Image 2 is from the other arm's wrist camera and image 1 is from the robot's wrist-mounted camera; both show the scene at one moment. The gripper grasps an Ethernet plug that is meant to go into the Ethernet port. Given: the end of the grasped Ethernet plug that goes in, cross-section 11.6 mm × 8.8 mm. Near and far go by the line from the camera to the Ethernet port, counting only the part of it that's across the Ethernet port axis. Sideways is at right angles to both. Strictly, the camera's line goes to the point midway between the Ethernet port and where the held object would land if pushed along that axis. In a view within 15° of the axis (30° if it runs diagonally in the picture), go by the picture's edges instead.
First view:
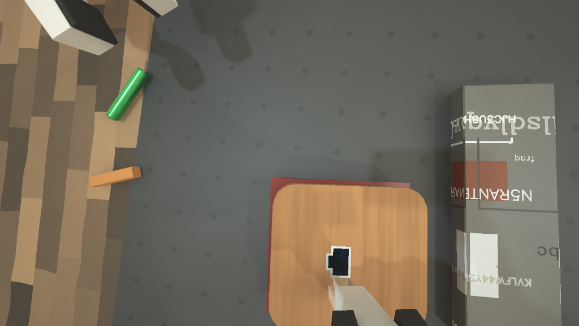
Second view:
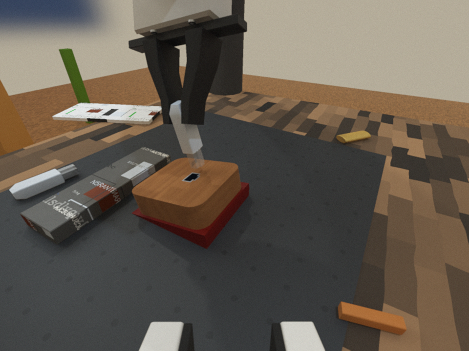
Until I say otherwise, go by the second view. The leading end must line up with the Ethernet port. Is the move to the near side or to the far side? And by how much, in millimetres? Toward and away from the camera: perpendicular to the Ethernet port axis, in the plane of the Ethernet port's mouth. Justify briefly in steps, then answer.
The second view: leading end at x=197, y=165, Ethernet port at x=191, y=177
The first view: leading end at x=340, y=291, Ethernet port at x=340, y=262
Let g be the gap along the axis, d the offset away from the second view's camera, and s the offset to the right in the second view
s ≈ 8.0 mm
In the second view it looks 8.7 mm out along the axis: 0.89 g + 0.46 d - 0.01 s = 8.7
In the first view it looks 9.6 mm out along the axis: 0.38 g + 0.92 d + 0.13 s = 9.6
Solving: g = 6.4 mm, d = 6.6 mm
Answer: 6.6 mm to the near side
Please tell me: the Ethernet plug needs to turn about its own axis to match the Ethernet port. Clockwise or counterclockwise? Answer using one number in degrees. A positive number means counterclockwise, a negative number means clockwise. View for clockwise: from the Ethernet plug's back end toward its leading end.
-2
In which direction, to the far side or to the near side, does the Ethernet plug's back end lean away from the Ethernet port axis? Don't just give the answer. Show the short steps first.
If it were straight, the Ethernet plug would be seen about 65° from end-on
It's seen about 61° from end-on
Its back end leans 65 - 61 = 4° to the near side, so its leading end points to the far side
Answer: Near side
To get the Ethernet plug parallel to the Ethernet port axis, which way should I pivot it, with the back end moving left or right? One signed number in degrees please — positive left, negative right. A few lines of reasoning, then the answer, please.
Leading end at x=197, y=165
50 mm back along its center line: x=179, y=108
If it were straight, that would be at x=183, y=106
The difference has a component of 3.7 px left
At about 1.35 px/mm, that's 3.7 / 1.35 = 2.7 mm
Its back end leans asin(2.7 / 50) = 3° that way, so its leading end points right
Answer: -3
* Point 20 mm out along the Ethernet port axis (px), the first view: x=352, y=280
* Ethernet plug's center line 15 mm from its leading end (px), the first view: x=349, y=306
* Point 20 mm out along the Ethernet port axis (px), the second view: x=185, y=155
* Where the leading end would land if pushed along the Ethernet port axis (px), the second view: x=199, y=171
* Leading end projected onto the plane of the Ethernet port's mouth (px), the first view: x=337, y=284
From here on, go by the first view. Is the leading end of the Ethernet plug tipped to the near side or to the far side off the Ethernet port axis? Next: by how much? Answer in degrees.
4 degrees to the far side
